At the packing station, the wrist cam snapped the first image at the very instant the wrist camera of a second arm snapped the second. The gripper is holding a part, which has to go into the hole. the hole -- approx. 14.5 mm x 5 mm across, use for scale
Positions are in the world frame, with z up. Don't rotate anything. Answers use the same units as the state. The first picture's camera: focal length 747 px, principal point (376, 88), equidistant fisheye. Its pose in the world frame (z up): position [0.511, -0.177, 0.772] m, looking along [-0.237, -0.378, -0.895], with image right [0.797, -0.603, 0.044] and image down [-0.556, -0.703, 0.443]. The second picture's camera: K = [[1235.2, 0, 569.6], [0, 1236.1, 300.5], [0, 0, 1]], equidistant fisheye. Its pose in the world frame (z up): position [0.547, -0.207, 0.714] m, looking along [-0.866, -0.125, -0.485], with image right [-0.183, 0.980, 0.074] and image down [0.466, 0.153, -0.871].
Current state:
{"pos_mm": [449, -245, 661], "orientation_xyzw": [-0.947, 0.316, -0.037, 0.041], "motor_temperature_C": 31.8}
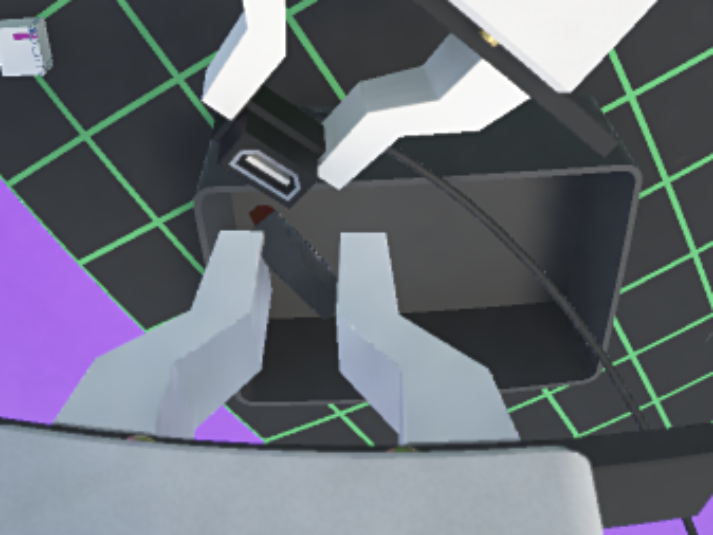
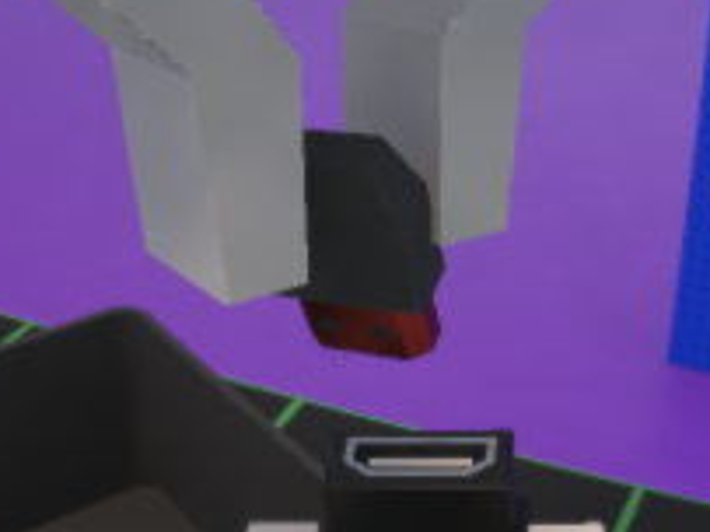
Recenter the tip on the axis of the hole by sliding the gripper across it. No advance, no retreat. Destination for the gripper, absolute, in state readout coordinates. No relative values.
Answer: [450, -240, 661]

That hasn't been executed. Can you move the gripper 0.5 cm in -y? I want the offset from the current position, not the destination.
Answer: [0, -5, 0]
